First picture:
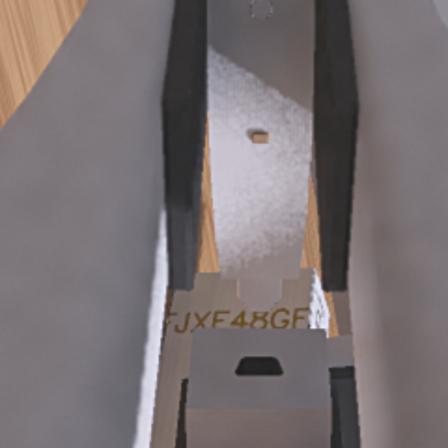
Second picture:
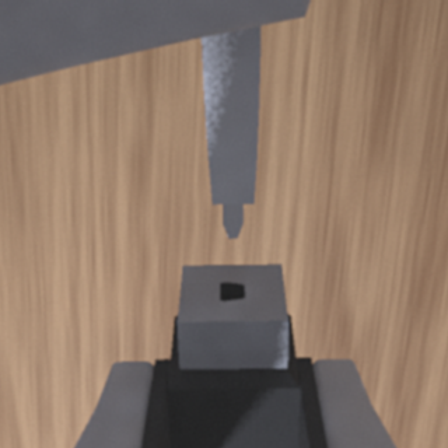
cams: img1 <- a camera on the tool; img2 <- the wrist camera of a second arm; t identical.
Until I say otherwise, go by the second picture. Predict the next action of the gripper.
It's lined up and straight, so slide it straight in.
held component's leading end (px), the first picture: (259, 308)
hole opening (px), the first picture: (259, 366)
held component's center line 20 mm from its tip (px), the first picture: (260, 135)
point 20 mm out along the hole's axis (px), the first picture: (260, 200)
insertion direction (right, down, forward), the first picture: [-0.01, 0.94, 0.35]
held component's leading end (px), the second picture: (233, 235)
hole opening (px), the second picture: (232, 291)
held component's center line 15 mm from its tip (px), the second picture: (232, 100)
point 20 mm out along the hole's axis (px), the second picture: (230, 120)
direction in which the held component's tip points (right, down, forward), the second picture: [0.01, 0.81, 0.58]
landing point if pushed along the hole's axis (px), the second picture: (234, 291)
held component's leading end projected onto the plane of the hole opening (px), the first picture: (259, 365)

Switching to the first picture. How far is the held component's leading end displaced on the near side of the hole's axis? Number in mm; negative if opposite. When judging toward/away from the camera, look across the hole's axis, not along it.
0

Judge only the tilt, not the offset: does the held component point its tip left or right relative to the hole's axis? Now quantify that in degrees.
0°
